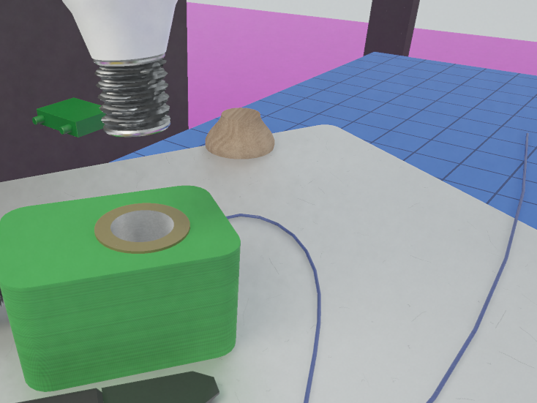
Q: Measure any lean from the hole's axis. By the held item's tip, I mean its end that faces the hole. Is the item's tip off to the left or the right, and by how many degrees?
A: The right, 2°
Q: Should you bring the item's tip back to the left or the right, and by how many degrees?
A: The left, 2°
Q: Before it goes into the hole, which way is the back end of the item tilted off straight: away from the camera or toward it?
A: The back end is tilted 5° away from the camera.
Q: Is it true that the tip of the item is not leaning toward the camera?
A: No
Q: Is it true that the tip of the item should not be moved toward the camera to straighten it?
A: Yes
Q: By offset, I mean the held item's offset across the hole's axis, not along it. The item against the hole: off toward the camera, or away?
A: toward the camera
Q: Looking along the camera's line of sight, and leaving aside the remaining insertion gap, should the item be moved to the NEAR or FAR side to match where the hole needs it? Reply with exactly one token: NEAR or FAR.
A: FAR
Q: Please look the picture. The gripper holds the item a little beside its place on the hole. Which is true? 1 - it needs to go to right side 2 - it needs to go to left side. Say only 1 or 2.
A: 2
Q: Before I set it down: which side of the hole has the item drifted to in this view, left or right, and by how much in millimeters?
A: Right, 1 millimeter
